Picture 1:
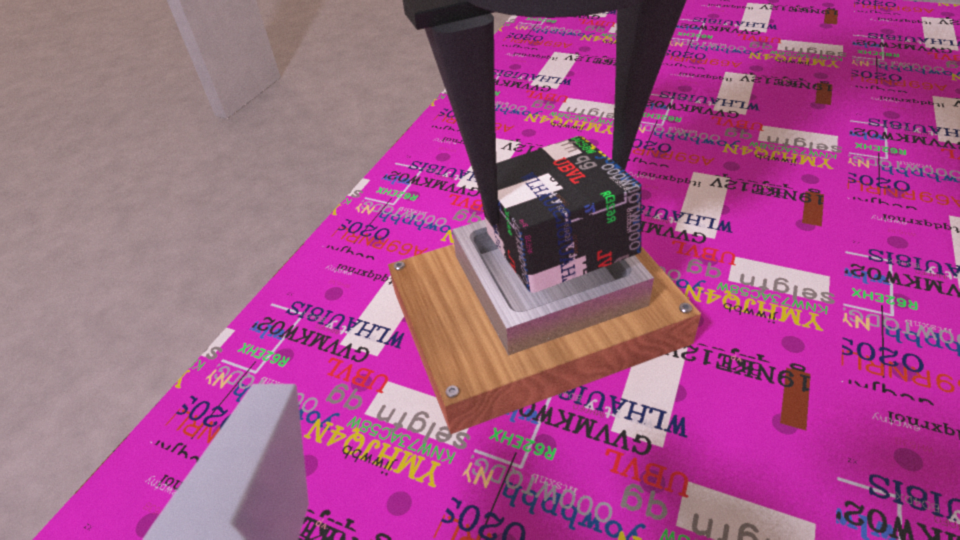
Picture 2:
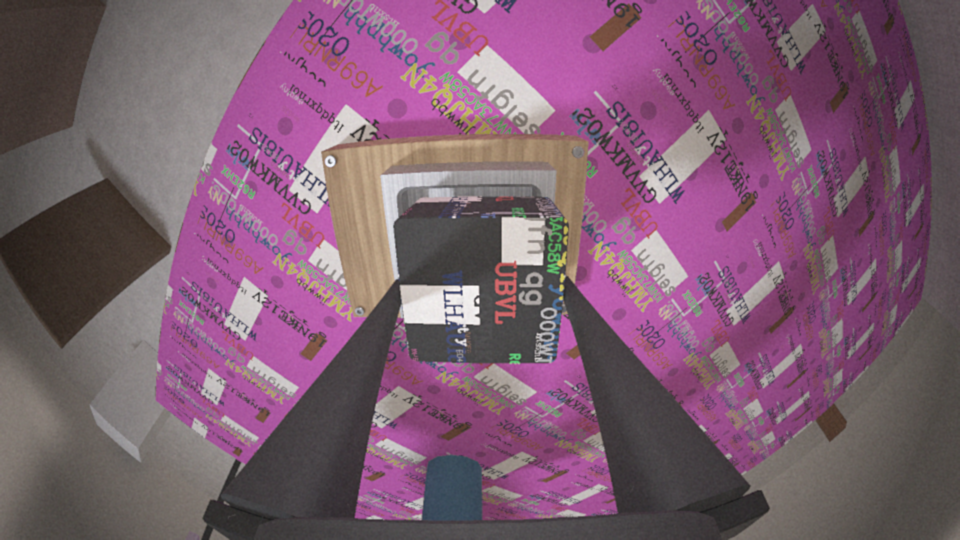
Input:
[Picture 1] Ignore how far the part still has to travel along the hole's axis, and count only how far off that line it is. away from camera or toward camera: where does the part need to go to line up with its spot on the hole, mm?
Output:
toward camera, 1 mm
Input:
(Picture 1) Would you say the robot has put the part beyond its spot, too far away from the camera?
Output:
Yes
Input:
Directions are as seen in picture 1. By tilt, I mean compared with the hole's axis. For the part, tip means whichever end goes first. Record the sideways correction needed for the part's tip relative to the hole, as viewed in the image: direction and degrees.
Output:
Left, 5°
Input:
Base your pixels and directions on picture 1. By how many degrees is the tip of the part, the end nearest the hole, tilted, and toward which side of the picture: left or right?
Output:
5° to the right
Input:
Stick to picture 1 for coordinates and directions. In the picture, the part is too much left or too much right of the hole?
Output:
Too much right
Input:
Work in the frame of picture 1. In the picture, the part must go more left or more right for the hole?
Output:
More left
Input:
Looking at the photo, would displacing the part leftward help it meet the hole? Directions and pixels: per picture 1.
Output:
Yes
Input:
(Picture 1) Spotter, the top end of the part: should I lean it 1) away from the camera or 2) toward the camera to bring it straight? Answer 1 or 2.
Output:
2
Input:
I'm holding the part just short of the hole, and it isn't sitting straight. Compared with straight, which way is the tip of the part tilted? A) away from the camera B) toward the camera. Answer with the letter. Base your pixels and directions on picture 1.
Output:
B
